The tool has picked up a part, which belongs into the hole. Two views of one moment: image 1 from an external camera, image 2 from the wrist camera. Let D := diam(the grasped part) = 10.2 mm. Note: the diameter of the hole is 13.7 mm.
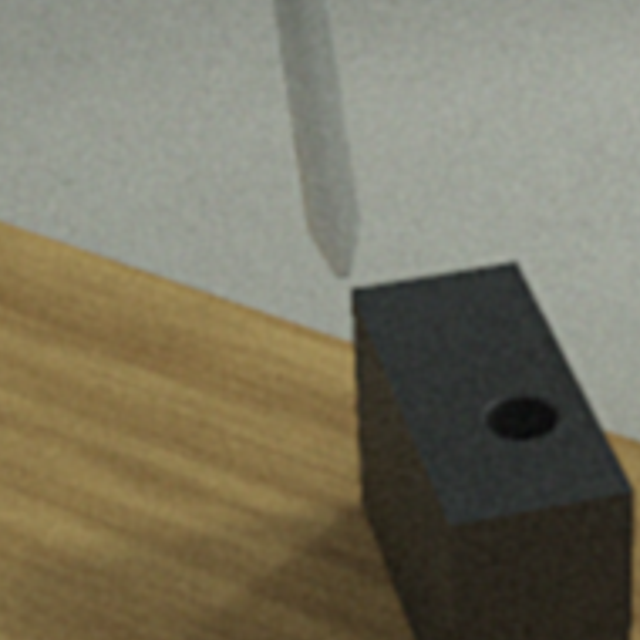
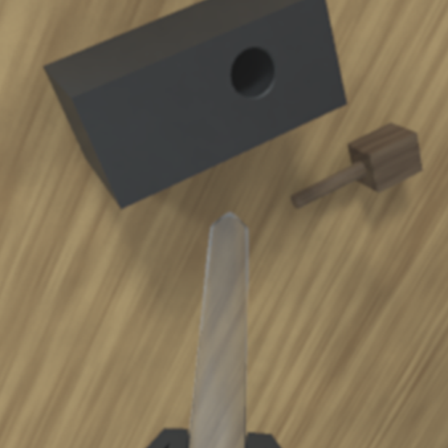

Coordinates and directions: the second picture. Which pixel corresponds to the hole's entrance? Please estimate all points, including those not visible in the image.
(253, 73)
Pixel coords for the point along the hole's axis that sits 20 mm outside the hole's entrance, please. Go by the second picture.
(285, 86)
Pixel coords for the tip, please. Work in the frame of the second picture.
(230, 216)
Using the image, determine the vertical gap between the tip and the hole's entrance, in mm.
20
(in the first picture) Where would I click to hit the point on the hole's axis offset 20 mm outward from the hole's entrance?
(520, 329)
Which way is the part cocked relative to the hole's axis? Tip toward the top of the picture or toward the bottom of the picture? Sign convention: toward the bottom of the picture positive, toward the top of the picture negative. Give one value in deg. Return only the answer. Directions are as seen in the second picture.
-8
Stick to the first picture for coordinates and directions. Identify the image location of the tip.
(342, 276)
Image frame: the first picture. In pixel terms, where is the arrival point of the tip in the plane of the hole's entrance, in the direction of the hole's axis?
(346, 364)
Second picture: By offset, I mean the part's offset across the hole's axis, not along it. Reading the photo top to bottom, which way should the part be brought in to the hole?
Toward the top
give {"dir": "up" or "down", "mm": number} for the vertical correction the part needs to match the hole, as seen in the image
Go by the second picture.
{"dir": "up", "mm": 34}
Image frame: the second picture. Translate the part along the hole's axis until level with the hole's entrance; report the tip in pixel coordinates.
(204, 192)
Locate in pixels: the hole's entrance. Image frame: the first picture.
(521, 416)
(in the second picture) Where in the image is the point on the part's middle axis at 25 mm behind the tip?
(227, 268)
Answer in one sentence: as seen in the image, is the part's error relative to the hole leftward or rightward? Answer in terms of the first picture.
Its error is leftward.
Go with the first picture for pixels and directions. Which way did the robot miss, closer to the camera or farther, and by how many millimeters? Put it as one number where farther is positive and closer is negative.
+18 mm
